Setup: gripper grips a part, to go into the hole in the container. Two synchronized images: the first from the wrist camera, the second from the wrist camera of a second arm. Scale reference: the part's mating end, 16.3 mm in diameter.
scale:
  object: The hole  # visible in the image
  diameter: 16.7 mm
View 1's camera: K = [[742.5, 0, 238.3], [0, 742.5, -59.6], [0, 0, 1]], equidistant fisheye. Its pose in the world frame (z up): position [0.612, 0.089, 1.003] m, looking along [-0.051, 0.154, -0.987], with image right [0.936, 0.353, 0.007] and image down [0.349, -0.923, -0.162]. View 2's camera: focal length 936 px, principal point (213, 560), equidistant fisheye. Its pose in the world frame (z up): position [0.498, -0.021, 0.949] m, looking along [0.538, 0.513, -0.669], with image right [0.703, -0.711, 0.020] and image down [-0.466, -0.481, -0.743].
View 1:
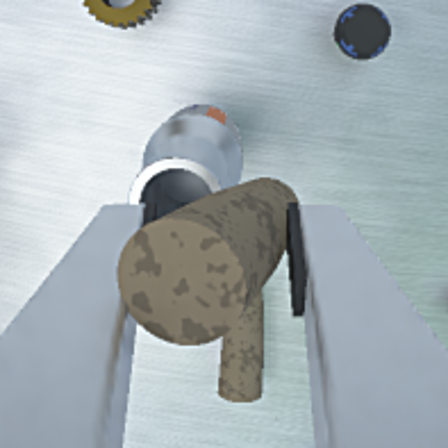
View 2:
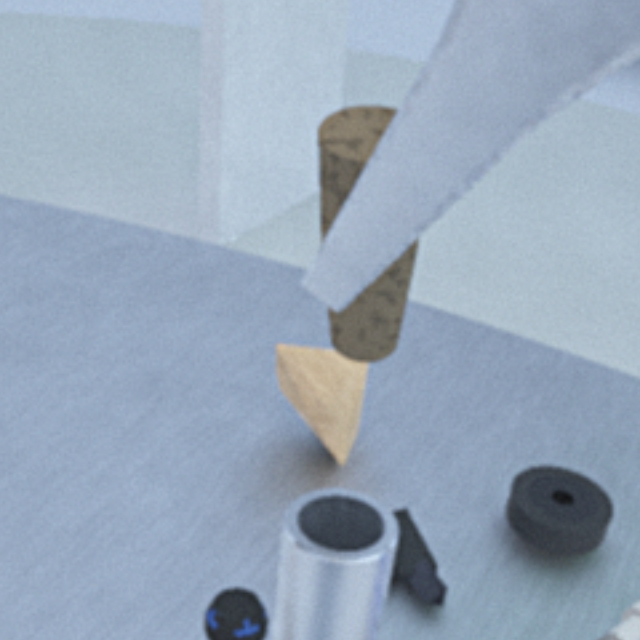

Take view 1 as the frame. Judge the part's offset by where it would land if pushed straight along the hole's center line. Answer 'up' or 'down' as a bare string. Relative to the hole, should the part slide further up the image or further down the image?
down
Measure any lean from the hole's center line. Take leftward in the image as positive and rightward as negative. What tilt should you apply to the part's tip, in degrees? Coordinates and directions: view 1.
16.5°
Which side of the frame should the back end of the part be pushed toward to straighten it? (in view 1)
Right
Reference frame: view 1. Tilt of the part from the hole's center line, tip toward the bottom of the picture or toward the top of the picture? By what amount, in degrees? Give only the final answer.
1.2° up
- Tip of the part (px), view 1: (266, 211)
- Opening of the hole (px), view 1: (176, 204)
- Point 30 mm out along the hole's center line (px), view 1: (163, 235)
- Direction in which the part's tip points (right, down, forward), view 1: [0.28, 0.14, 0.95]
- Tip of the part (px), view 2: (364, 338)
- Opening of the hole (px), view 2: (341, 522)
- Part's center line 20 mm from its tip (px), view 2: (368, 255)
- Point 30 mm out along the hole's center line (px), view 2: (359, 385)
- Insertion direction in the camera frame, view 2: [-0.02, 0.74, 0.67]
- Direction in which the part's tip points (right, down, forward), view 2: [0.08, 0.53, 0.84]
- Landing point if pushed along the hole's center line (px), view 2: (348, 463)
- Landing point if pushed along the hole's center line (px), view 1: (261, 185)
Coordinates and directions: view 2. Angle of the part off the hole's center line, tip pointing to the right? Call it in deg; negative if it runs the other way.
+2.5
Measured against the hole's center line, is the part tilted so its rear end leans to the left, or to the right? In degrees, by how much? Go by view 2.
2.5° left
